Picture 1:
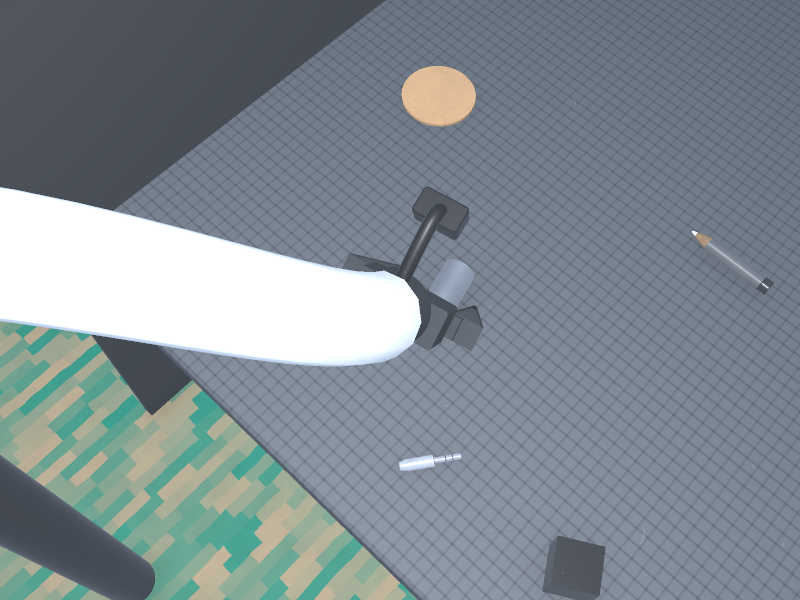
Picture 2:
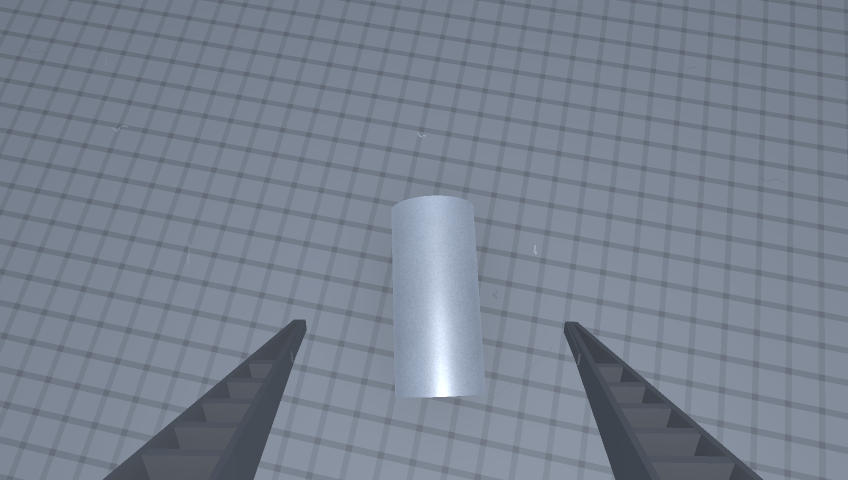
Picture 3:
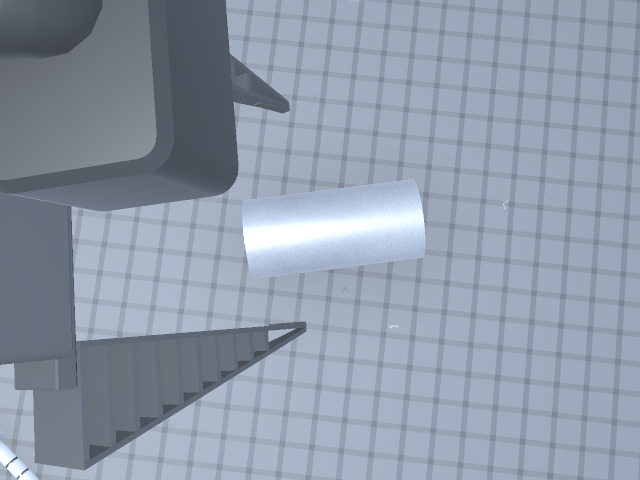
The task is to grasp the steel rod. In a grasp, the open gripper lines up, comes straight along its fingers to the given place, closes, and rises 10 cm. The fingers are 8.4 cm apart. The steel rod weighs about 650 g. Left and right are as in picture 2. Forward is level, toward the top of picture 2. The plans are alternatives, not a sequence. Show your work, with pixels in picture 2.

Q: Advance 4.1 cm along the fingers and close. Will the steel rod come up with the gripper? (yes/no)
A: Open fingertips: (331, 265) and (539, 266)
Their height above the table: 3.3 cm
Way in: clear.
The fingers overlap it by 0.6 cm from their tips.
They meet a corner or a slope.
That's too steep for friction to hold.
Answer: no

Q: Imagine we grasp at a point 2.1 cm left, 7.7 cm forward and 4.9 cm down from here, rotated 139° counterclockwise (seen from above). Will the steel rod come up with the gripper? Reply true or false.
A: Open fingertips: (323, 114) and (456, 223)
Their height above the table: 1.6 cm
Way in: a finger hits the steel rod at (469, 203).
Answer: false

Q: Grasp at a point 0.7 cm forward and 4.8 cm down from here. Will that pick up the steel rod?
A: Open fingertips: (337, 317) and (534, 318)
Their height above the table: 1.6 cm
Way in: clear.
The fingers overlap it by 2.8 cm from their tips.
Width at the pads: 3.6 cm
Once gripped, the pads press on it head-on.
Weight: about 650 g
Center of mass: (436, 297)
The pads can hold that.
Answer: Yes.
